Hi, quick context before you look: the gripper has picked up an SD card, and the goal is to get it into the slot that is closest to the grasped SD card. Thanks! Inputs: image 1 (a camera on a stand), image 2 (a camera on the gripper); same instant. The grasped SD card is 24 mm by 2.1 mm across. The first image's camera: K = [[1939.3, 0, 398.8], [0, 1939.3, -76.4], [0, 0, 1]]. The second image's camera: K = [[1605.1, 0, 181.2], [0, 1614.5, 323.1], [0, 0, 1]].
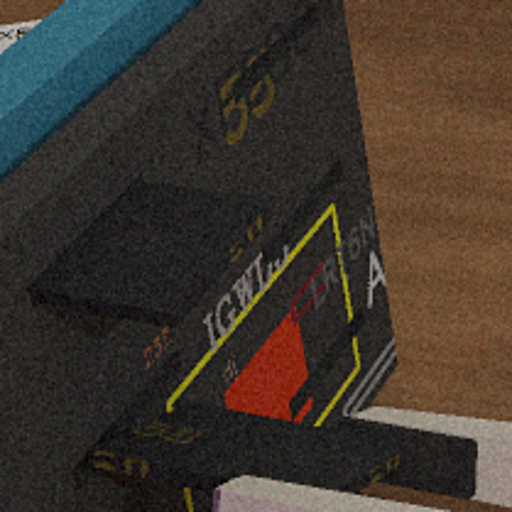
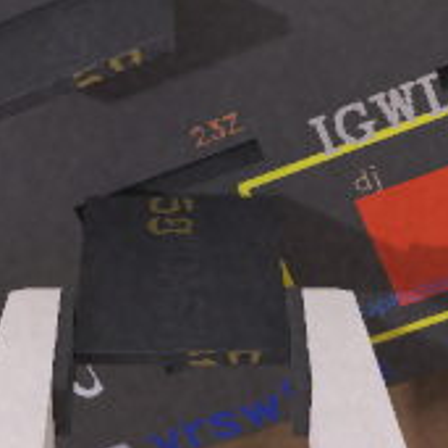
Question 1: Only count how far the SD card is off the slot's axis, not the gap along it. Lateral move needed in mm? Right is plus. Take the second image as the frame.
-1.5 mm
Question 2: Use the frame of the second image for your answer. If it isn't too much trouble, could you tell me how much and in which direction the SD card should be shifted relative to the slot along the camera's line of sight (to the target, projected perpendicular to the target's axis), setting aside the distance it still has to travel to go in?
2.1 mm toward the camera
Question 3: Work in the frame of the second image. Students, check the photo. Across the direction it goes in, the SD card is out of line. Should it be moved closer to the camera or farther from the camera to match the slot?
Closer
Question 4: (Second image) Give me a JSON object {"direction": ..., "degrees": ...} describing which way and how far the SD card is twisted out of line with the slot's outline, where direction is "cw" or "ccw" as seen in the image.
{"direction": "cw", "degrees": 24}
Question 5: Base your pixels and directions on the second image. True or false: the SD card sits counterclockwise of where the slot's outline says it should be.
False.
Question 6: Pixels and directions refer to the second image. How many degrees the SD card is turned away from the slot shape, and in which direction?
24° clockwise
